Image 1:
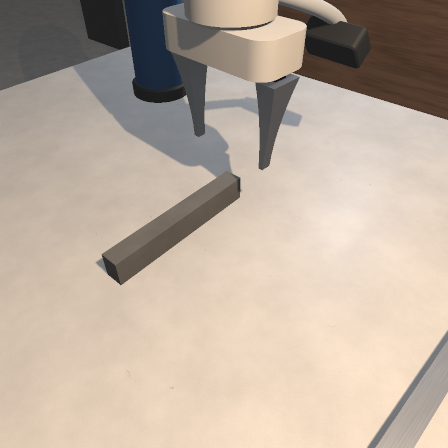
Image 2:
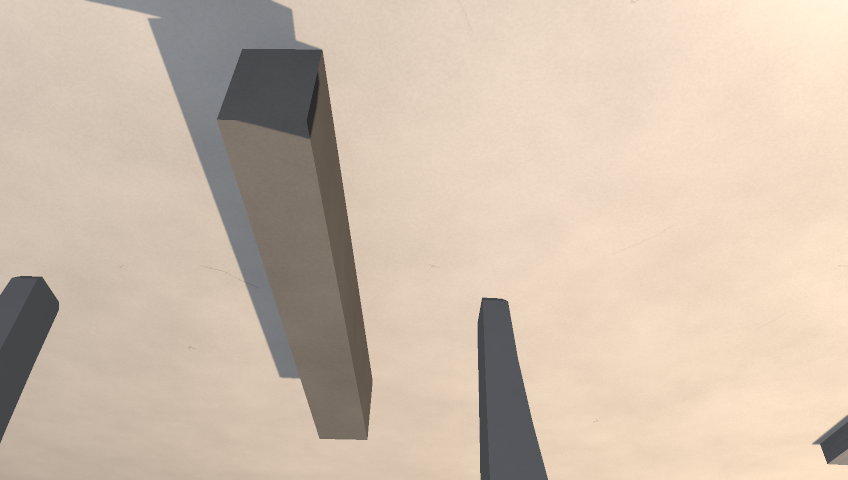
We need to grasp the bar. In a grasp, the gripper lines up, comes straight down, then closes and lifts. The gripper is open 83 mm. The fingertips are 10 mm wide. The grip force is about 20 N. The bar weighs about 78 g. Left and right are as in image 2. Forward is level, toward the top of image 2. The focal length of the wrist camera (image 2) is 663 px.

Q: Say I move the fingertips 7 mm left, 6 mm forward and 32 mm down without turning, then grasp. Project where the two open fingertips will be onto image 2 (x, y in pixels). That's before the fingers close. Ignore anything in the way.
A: (67, 155) and (447, 174)

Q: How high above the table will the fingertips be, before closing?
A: 33 mm

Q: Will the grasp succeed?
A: No

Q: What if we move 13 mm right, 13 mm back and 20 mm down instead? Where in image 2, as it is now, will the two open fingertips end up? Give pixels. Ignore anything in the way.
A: (166, 252) and (530, 270)

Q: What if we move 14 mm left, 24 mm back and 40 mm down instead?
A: (96, 217) and (416, 232)

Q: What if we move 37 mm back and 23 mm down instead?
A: (147, 302) and (468, 317)

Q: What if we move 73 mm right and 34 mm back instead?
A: (425, 384) and (784, 400)

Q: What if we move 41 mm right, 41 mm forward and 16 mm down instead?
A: (231, 63) and (743, 89)
